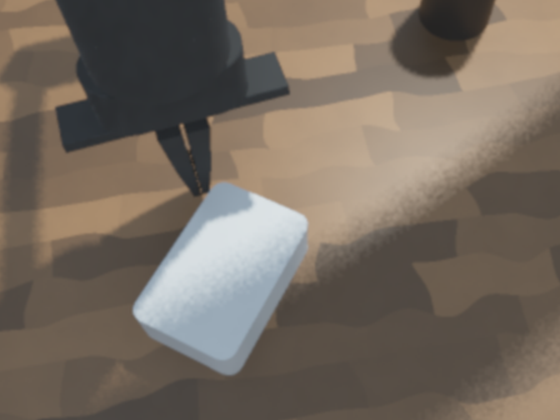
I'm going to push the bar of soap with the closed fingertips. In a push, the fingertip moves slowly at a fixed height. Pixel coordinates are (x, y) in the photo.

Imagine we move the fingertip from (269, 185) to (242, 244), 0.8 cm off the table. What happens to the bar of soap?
It slides along with almost no turn.

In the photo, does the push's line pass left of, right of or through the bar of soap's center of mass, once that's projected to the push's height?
Through it
